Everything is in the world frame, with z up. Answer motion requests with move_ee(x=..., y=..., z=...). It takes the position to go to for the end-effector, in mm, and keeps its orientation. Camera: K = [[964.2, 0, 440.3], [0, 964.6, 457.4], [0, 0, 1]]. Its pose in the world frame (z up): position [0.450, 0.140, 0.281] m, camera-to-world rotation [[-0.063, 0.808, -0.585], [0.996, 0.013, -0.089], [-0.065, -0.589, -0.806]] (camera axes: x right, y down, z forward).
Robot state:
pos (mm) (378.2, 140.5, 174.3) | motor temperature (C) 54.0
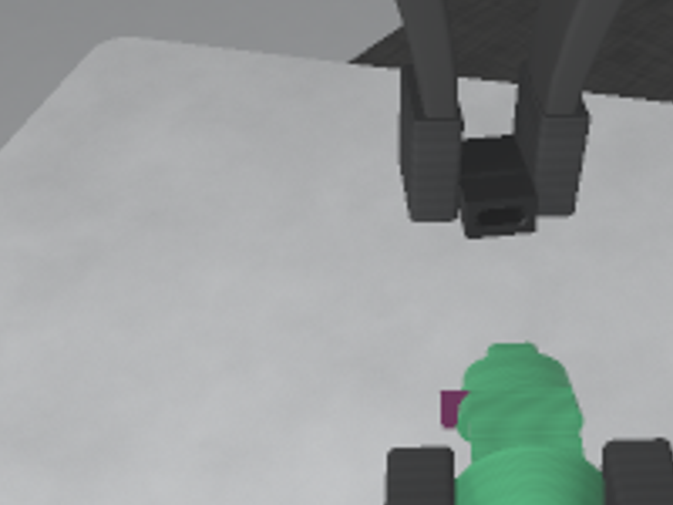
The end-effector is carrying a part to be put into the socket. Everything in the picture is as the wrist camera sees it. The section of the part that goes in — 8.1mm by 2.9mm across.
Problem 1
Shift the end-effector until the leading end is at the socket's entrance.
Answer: move_ee(x=353.8, y=138.3, z=180.2)

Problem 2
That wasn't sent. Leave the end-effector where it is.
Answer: move_ee(x=378.2, y=140.5, z=174.3)

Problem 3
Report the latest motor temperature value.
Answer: 54.0 C
